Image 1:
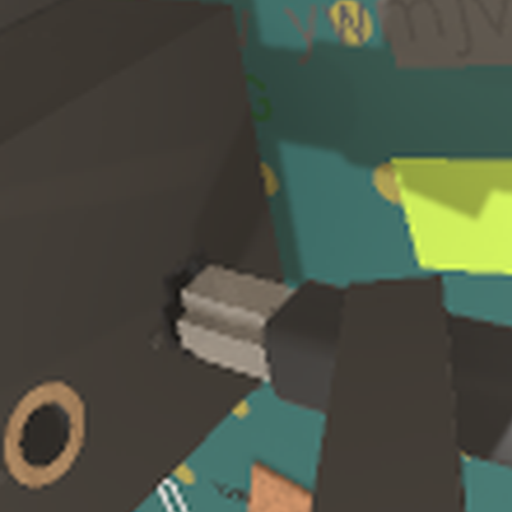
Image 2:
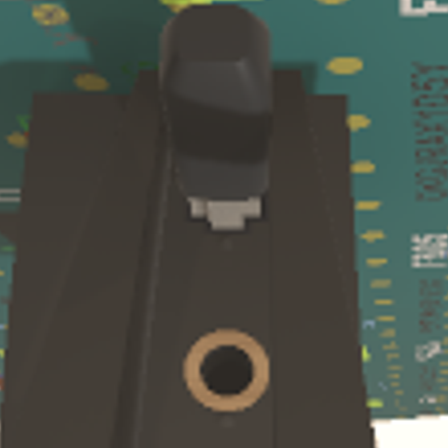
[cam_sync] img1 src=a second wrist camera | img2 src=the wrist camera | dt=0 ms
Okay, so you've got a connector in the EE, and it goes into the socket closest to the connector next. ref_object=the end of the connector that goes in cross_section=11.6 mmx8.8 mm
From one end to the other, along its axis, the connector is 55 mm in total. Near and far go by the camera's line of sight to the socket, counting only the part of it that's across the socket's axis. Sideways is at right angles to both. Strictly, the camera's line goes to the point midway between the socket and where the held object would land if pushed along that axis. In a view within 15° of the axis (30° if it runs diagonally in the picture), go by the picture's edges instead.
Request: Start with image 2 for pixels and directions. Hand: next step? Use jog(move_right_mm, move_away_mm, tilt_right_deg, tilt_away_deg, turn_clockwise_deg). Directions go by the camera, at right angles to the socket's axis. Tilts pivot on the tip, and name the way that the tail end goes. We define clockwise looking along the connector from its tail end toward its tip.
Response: jog(0.1, 1.1, -1, 0, 0)
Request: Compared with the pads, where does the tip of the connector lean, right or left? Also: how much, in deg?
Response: left, 1°
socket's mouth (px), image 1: [194, 303]
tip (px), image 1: [202, 311]
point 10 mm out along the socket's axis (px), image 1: [251, 320]
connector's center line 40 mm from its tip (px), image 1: [467, 386]
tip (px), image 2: [226, 198]
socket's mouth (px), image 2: [227, 197]
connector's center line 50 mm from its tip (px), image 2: [214, 51]
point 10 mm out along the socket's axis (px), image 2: [225, 175]
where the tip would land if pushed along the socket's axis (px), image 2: [227, 203]
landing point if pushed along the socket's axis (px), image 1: [189, 307]
